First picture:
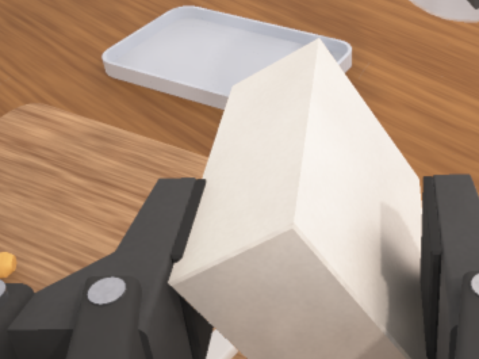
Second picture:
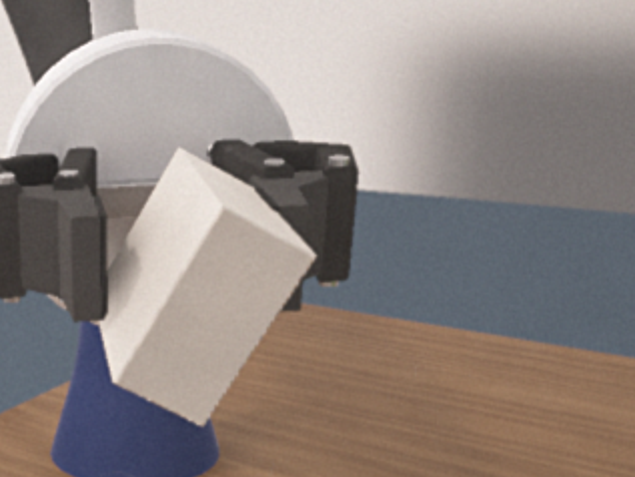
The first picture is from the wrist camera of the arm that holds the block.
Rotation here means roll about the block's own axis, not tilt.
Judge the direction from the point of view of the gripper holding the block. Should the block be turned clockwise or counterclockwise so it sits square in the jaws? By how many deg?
30° clockwise
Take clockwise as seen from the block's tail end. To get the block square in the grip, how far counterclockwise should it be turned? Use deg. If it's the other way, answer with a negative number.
-30
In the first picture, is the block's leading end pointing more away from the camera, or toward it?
away
